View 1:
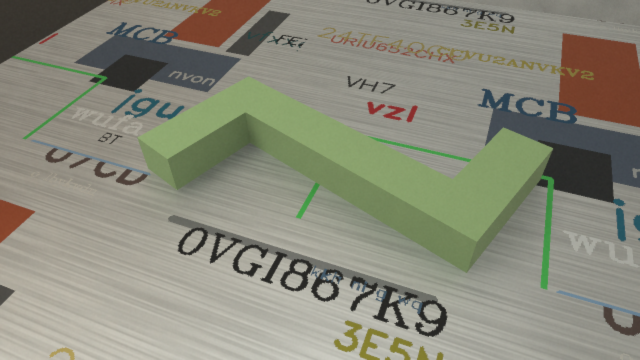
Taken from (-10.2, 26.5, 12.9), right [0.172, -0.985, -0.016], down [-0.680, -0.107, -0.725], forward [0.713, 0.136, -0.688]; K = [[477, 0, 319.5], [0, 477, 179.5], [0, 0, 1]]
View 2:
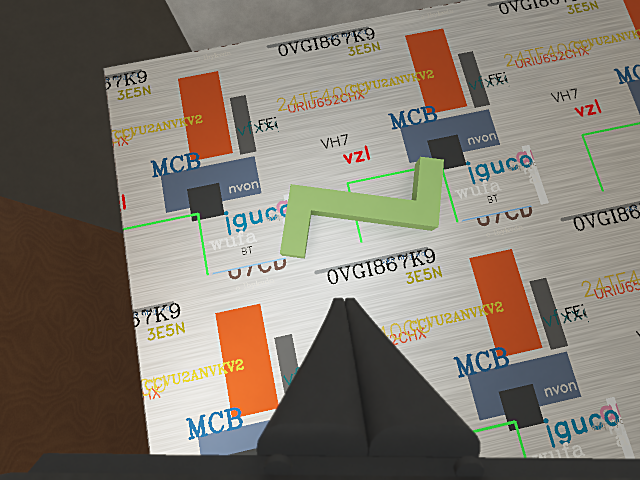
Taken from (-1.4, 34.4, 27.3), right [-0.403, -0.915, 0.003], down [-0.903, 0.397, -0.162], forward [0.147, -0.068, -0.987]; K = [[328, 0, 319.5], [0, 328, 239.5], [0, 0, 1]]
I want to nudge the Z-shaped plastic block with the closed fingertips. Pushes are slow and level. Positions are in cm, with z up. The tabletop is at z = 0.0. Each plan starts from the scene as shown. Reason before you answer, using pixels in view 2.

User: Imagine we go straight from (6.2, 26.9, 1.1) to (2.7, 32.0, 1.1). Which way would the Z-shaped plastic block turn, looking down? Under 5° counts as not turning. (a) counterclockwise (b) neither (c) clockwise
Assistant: Center of mass: (362, 207)
Path: (364, 172) to (326, 235)
Looking along the push, its line passes 1.4 cm right of the center of mass.
Pushing on the right turns it counterclockwise.
Answer: a

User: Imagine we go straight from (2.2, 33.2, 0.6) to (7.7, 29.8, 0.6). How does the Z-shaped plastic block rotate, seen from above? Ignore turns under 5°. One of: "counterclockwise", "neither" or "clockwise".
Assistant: Center of mass: (362, 207)
Path: (315, 247) to (325, 172)
Looking along the push, its line passes 3.4 cm left of the center of mass.
Pushing on the left turns it clockwise.
Answer: clockwise

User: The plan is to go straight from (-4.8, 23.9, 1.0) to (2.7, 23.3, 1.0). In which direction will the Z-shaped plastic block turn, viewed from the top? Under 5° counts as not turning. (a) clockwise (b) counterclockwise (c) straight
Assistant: Center of mass: (362, 207)
Path: (456, 279) to (421, 193)
Looking along the push, its line passes 5.1 cm right of the center of mass.
Pushing on the right turns it counterclockwise.
Answer: b

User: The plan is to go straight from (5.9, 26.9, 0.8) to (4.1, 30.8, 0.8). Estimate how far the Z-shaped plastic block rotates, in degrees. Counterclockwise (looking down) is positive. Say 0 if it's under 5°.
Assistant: Center of mass: (362, 207)
Path: (365, 177) to (331, 214)
Looking along the push, its line passes 1.5 cm right of the center of mass.
Pushing on the right turns it counterclockwise.
Answer: 14

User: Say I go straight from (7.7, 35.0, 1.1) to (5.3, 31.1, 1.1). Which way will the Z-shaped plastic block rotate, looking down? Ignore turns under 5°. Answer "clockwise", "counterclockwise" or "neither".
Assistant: Center of mass: (362, 207)
Path: (268, 194) to (323, 201)
The line of the push goes through the center of mass.
That leaves almost no lever to turn it.
Answer: neither

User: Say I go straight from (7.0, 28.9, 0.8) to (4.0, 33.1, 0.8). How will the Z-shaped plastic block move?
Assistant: Center of mass: (362, 207)
Path: (339, 175) to (306, 226)
Looking along the push, its line passes 3.1 cm right of the center of mass.
Pushing on the right turns it counterclockwise.
Answer: It slides, and turns counterclockwise by about 25° (seen from above).
